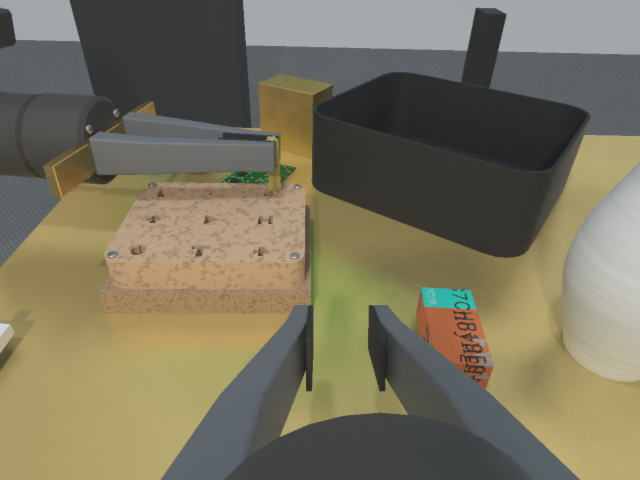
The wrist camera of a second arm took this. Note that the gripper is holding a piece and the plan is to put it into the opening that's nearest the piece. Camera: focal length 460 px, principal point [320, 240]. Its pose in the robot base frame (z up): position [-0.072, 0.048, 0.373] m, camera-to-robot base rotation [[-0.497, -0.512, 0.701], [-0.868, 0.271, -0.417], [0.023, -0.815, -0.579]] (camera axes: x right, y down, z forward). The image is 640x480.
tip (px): [274, 188]
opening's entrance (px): [269, 193]
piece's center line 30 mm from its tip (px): [272, 149]
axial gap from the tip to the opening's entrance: 2.9 mm
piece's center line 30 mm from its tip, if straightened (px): [273, 146]
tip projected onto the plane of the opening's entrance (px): [275, 191]
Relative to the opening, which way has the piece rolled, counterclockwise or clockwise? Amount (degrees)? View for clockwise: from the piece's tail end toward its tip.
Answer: Unclear from this view: probably between 28.0 degrees clockwise and 12.0 degrees counterclockwise. I'd look again from closer, or from another side.
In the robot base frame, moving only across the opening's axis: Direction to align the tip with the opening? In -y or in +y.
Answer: +y
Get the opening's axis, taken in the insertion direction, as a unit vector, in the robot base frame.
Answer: [0.00, 0.00, -1.00]
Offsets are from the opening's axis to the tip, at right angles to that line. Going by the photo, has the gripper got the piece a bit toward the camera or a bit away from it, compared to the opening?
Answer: A bit away from the camera, 2.4 mm.
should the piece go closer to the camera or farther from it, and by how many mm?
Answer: closer to the camera, 2.4 mm
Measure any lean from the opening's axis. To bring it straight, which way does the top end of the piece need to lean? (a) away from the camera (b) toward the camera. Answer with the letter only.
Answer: a
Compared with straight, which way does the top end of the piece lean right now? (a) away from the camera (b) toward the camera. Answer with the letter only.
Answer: b
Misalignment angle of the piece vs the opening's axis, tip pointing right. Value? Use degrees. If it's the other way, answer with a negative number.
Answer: 1.2
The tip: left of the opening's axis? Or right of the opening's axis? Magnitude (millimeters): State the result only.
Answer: right, 4.0 mm
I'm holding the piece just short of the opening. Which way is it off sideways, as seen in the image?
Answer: Right.
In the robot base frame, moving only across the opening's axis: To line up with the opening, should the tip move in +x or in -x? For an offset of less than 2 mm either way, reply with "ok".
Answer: ok
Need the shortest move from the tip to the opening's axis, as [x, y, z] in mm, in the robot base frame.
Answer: [-0.6, 4.6, 0.0]
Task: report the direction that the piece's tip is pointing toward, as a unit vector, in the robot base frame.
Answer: [0.09, -0.06, -0.99]
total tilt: 6.3 degrees
